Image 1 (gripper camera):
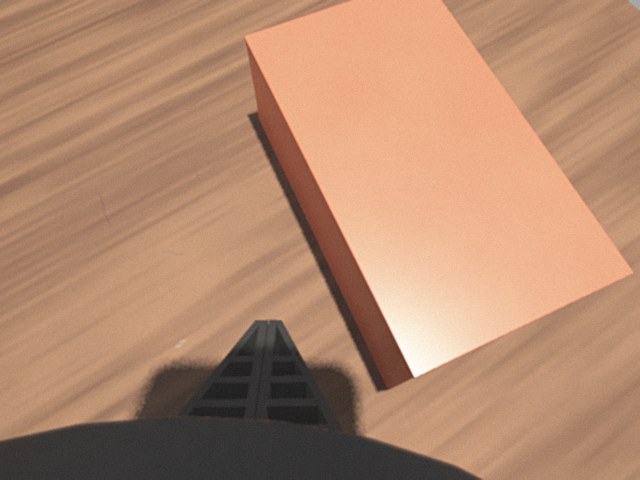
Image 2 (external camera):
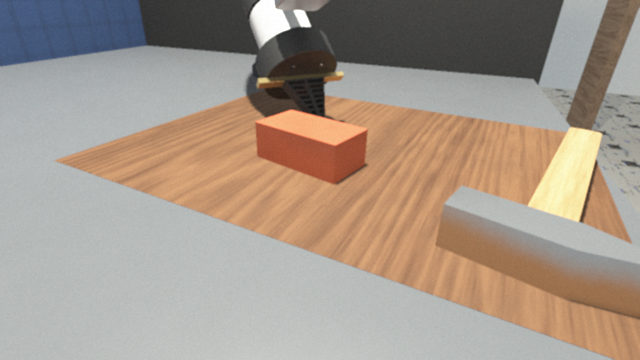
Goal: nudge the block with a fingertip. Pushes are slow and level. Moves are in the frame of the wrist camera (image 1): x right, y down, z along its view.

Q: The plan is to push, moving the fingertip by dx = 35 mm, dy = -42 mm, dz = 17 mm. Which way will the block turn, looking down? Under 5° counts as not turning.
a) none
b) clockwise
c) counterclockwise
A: a
